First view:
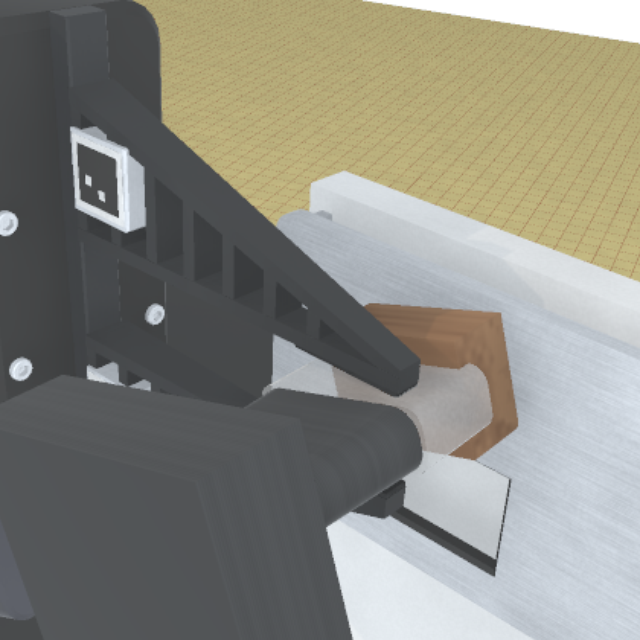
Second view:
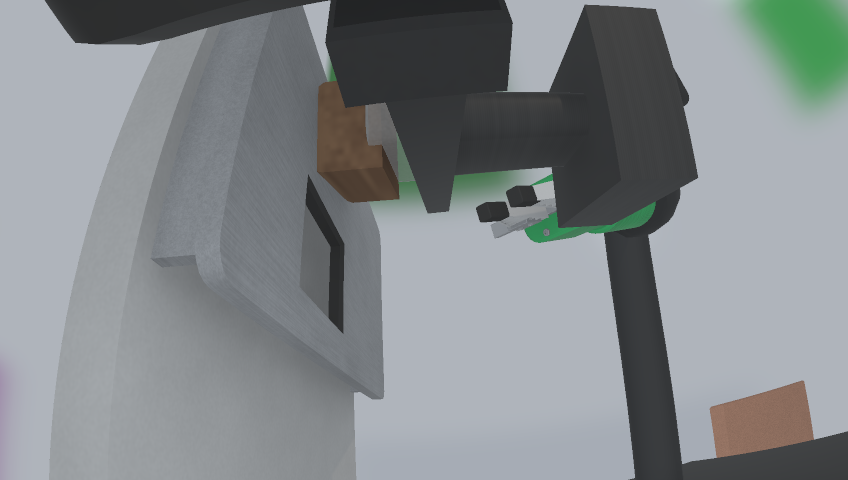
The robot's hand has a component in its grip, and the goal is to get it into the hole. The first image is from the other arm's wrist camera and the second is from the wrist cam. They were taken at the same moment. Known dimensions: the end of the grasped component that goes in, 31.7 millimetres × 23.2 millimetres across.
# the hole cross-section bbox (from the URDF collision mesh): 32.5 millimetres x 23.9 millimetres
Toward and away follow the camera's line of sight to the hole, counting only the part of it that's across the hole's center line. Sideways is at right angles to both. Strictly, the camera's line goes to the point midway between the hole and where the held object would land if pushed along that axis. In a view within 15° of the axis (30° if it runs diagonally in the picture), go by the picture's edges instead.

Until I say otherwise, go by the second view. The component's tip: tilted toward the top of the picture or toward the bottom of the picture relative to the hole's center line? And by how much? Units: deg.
up, 1 degree
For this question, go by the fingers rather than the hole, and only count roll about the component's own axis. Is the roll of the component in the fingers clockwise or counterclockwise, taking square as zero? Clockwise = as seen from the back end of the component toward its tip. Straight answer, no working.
counterclockwise
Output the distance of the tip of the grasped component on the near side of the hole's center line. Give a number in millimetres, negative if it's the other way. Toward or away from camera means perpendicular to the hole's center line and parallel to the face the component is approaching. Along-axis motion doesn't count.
-17
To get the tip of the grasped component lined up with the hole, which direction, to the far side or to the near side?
near side
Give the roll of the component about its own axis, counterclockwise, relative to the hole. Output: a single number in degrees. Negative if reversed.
18
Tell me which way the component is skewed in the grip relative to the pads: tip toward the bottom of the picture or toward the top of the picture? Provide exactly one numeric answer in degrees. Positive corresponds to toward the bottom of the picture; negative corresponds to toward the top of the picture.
-2
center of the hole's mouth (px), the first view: x=435, y=492
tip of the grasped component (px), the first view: x=445, y=360
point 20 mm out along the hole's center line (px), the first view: x=374, y=536
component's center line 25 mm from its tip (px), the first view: x=363, y=413
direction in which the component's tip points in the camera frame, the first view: [0.65, -0.38, 0.65]
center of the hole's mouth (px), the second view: x=326, y=261
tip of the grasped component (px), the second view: x=333, y=148
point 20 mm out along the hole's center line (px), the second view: x=411, y=254
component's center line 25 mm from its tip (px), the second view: x=426, y=140
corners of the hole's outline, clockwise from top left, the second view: x=309, y=179, x=343, y=245, x=342, y=329, x=301, y=283
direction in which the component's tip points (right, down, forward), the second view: [-1.00, 0.06, 0.06]
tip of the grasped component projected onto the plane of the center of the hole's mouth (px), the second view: x=331, y=148
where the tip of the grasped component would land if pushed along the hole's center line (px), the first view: x=447, y=359
